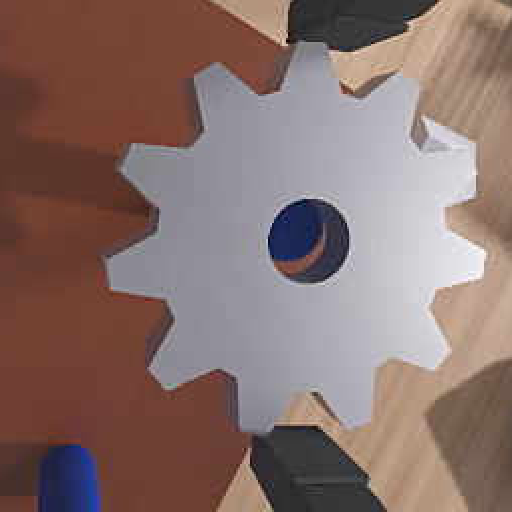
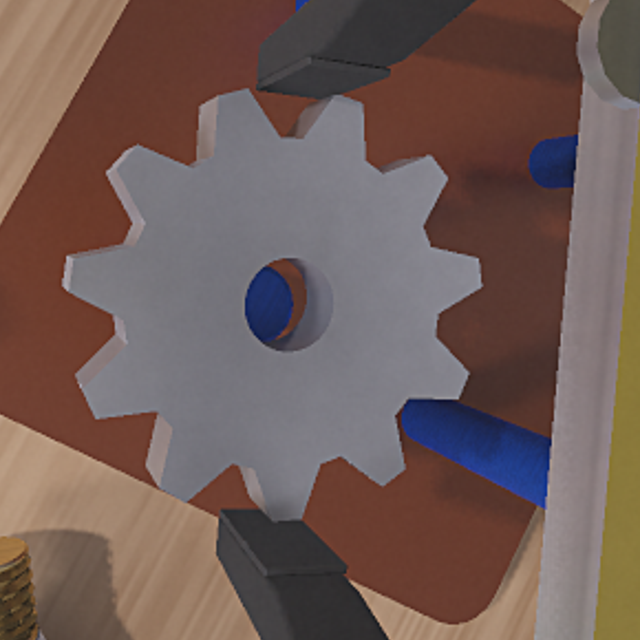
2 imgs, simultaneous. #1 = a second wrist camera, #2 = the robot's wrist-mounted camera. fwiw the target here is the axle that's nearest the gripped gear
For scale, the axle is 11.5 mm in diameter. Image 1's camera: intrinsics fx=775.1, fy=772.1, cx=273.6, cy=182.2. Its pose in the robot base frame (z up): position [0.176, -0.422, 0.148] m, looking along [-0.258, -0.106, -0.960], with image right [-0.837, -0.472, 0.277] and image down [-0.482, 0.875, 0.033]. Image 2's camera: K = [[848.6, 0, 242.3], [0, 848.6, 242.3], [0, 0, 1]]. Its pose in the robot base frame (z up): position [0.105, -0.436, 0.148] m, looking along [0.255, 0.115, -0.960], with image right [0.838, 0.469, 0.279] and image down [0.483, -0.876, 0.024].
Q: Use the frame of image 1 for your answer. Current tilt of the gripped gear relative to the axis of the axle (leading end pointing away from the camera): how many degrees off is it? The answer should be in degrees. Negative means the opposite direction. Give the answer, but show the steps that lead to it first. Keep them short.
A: If it were straight, the gripped gear would be seen about 18° from end-on
It's seen about 18° from end-on
Its tail end leans 18 - 18 = 0°
Answer: 0
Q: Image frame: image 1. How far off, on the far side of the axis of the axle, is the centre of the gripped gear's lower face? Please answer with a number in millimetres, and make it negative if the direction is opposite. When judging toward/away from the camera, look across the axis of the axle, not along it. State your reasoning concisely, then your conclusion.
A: Image 1: leading end at [288, 234], axle at [289, 225]
Image 2: leading end at [266, 297], axle at [255, 305]
Let g be the gap along the axis, d the offset away from image 1's camera, and s the offset downward in image 1
s ≈ 1.4 mm
In image 1 it looks 0.2 mm out along the axis: 0.31 g + 0.95 d - 0.02 s = 0.2
In image 2 it looks 1.0 mm out along the axis: 0.31 g - 0.95 d - 0.01 s = 1.0
Solving: g = 2.0 mm, d = -0.4 mm
Answer: -0.4
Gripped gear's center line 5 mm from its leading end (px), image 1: [298, 238]
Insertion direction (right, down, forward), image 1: [-0.28, -0.03, 0.96]
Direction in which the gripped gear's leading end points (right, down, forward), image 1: [-0.28, -0.03, 0.96]
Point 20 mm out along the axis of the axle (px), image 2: [306, 321]
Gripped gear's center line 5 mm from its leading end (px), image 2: [277, 301]
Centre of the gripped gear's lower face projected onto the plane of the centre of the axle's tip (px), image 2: [261, 296]
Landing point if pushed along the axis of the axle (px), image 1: [284, 233]
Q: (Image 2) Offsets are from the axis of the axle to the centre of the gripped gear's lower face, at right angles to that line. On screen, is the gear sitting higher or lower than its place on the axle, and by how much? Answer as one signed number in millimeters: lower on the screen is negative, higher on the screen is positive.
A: +1.4 mm
